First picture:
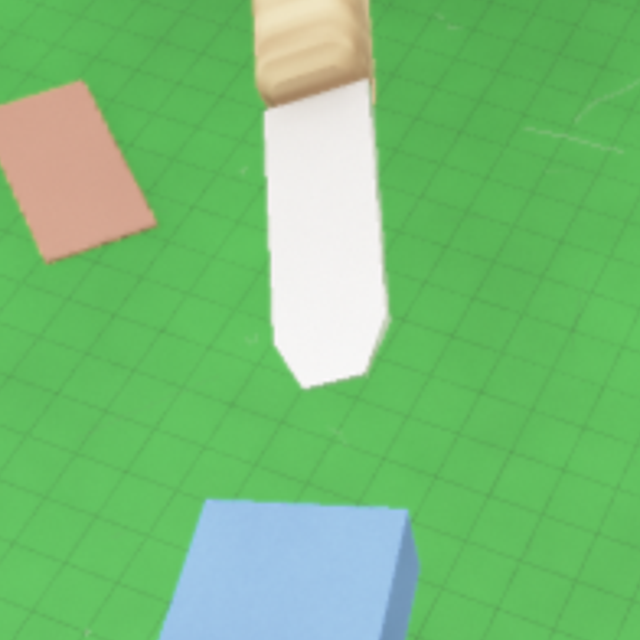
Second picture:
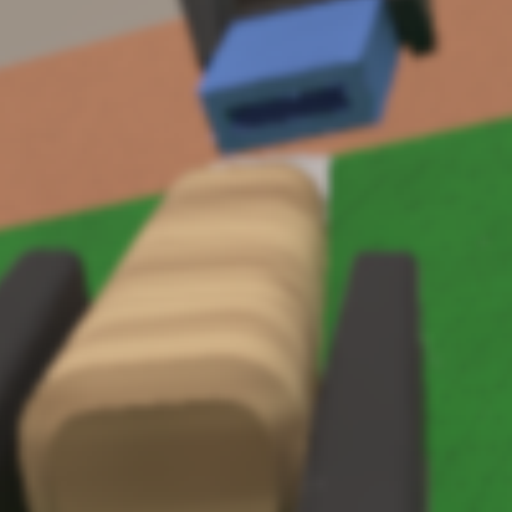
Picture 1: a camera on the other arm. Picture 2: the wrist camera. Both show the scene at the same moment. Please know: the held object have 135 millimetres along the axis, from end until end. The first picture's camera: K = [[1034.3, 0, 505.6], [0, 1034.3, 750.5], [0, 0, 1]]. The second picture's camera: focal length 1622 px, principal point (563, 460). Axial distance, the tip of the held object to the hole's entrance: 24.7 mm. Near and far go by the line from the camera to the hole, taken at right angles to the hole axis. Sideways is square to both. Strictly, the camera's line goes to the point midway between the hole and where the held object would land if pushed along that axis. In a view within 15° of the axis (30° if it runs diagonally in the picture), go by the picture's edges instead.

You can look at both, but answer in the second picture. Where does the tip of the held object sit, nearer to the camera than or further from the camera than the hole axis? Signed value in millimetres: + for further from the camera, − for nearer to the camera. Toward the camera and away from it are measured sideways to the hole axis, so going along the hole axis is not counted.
-3.0
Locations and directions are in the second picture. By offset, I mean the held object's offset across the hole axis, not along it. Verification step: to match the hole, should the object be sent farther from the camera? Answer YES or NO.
YES
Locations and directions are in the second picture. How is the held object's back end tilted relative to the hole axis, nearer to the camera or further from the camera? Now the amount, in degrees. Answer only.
Nearer, 18 deg
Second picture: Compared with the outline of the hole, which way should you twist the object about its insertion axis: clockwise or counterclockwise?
Twist it counterclockwise.
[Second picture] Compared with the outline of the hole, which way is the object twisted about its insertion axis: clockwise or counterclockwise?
It's twisted clockwise.
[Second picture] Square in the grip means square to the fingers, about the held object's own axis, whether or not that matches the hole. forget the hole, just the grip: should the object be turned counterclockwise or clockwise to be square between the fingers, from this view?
clockwise
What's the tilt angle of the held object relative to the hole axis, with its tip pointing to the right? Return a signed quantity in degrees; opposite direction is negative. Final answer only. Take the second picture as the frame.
-1
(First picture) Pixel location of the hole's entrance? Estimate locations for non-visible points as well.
(316, 531)
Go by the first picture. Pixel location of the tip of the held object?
(334, 382)
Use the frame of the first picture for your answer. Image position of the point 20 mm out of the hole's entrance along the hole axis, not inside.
(346, 418)
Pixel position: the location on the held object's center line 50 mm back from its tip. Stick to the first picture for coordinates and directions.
(317, 95)
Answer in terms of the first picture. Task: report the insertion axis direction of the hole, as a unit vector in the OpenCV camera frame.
[-0.12, 0.88, -0.46]
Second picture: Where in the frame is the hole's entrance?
(288, 109)
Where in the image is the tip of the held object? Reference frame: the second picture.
(269, 160)
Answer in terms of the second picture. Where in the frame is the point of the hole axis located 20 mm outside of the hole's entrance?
(265, 163)
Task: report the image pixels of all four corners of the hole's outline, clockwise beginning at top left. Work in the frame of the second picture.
(225, 109), (343, 84), (351, 108), (234, 133)
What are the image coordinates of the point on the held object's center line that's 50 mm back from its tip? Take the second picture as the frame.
(248, 225)
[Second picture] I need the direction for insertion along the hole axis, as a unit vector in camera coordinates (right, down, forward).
[0.02, -0.56, 0.83]
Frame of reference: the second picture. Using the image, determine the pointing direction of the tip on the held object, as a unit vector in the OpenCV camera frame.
[-0.12, -0.31, 0.94]
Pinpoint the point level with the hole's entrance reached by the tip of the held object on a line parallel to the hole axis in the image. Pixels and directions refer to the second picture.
(298, 93)
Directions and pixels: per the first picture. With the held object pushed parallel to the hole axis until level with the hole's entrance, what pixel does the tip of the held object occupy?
(296, 520)
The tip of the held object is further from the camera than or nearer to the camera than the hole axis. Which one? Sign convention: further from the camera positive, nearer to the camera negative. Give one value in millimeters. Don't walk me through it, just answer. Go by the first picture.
-1.0
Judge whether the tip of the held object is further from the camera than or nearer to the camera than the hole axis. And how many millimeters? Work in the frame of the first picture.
Nearer, 1.0 mm
